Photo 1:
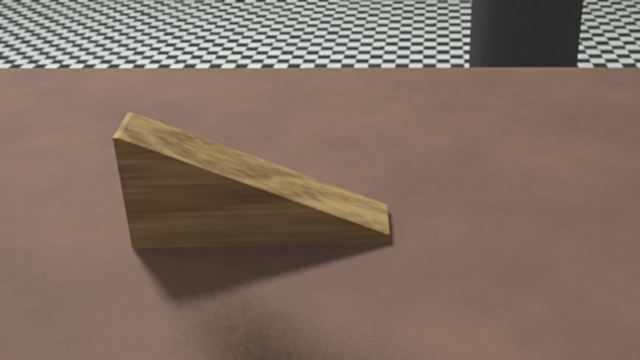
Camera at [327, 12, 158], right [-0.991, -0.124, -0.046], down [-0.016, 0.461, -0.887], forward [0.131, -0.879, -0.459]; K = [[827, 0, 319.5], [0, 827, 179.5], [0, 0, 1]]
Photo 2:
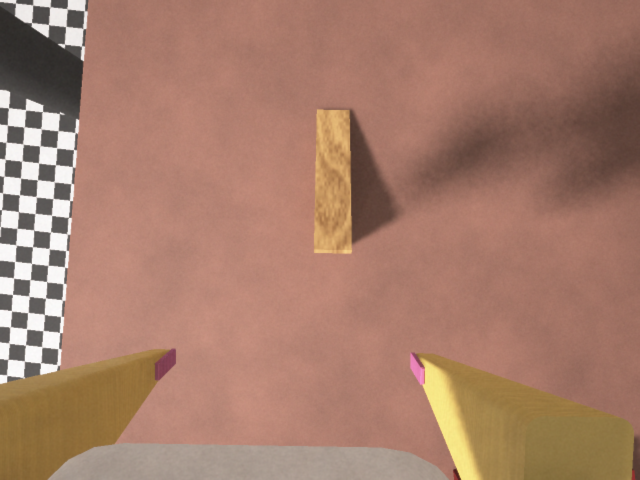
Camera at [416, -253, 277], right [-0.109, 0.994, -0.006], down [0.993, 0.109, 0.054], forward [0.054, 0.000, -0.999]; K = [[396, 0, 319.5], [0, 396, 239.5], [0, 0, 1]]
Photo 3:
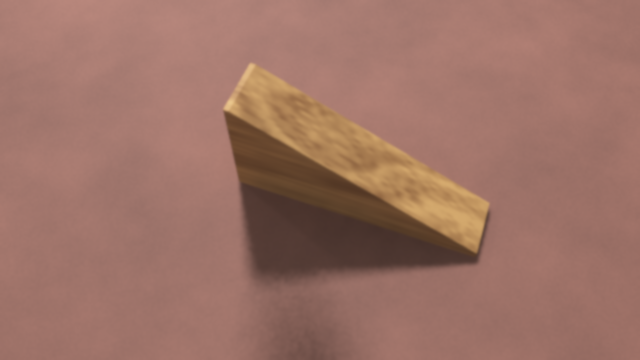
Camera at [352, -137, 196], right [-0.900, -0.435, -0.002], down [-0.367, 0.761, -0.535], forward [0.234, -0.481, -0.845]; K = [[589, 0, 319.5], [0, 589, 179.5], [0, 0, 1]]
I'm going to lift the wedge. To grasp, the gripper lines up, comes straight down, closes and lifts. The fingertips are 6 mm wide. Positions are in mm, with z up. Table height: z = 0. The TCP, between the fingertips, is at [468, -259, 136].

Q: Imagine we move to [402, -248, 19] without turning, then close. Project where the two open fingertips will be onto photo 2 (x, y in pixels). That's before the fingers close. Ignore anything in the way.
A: [267, 197] and [398, 199]

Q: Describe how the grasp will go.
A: It's held firmly, and lifts cleanly.
